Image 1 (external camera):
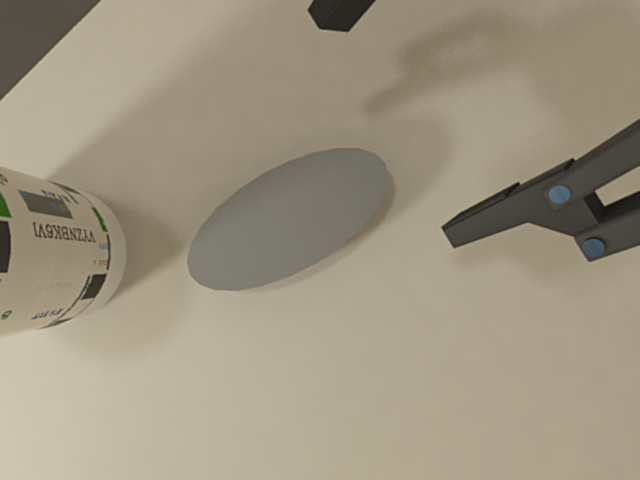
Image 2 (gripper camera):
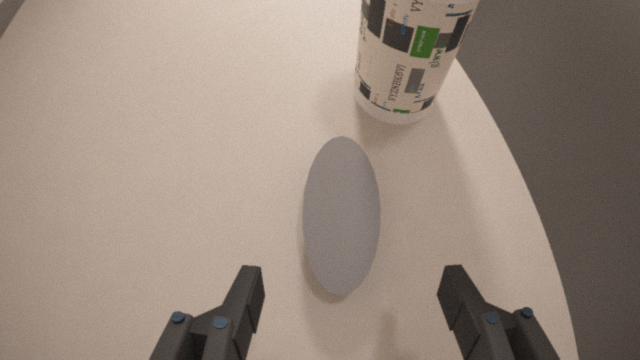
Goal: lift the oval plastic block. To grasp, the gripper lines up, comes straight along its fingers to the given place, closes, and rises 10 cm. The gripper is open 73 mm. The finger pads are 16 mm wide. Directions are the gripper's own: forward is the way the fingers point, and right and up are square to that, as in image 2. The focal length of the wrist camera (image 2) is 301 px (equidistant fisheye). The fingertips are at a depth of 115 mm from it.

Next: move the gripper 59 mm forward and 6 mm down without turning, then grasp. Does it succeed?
Yes.
